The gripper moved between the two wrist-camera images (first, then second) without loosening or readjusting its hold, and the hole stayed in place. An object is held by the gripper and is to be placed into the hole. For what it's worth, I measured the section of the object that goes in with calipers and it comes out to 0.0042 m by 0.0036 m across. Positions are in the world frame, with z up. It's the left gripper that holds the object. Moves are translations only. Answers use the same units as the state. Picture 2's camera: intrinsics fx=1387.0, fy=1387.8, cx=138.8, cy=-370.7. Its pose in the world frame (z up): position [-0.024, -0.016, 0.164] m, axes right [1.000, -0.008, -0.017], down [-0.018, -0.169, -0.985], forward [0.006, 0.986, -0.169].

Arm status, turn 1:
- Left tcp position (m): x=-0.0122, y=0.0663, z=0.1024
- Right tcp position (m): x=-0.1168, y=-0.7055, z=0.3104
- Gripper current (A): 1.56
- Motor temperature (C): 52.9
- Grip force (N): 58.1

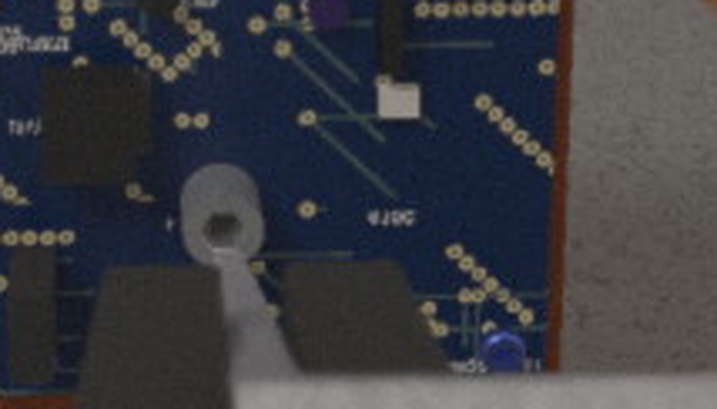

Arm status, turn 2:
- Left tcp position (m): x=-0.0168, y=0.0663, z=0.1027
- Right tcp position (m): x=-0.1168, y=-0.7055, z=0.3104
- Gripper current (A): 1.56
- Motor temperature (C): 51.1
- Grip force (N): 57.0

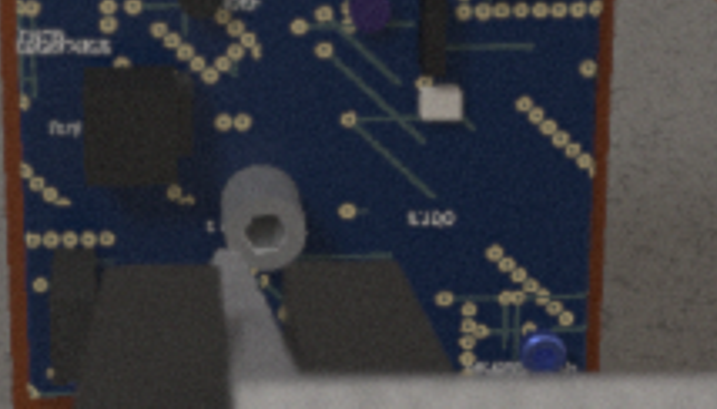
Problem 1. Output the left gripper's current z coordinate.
0.1027

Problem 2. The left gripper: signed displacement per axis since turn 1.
x=-0.0046, y=0.0000, z=0.0003
